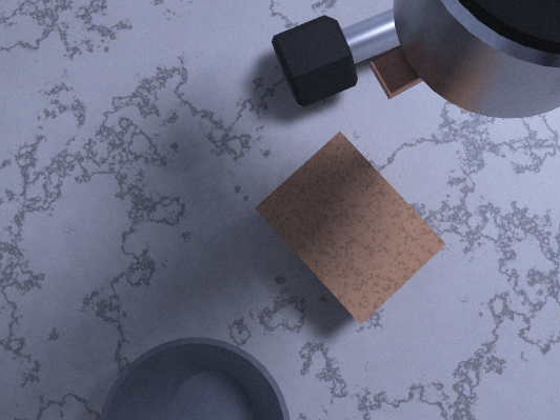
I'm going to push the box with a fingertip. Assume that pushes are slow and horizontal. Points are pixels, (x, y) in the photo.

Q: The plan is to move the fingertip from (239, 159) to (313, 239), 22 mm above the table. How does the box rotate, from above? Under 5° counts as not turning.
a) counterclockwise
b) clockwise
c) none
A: a
